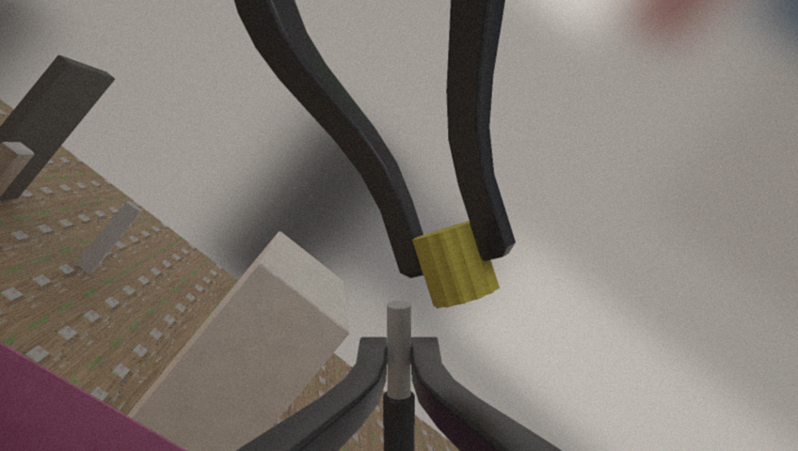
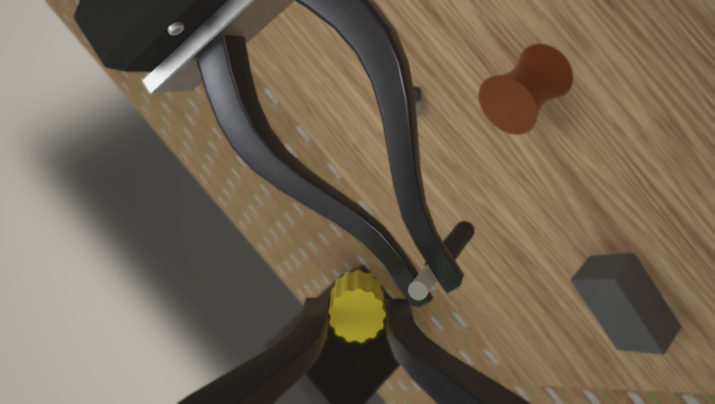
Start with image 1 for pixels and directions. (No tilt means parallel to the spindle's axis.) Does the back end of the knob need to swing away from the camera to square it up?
No
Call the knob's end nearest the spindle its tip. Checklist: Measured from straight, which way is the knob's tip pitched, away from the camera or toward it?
The tip is pitched 11° toward the camera.
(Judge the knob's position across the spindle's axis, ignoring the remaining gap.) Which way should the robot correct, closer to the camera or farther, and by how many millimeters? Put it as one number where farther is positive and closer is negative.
+8 mm
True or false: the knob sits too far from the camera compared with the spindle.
False
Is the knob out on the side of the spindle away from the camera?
No
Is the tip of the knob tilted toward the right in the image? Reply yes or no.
yes
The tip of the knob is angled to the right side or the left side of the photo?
It is angled to the right side.
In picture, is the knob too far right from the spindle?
Yes
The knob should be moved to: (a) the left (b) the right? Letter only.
a
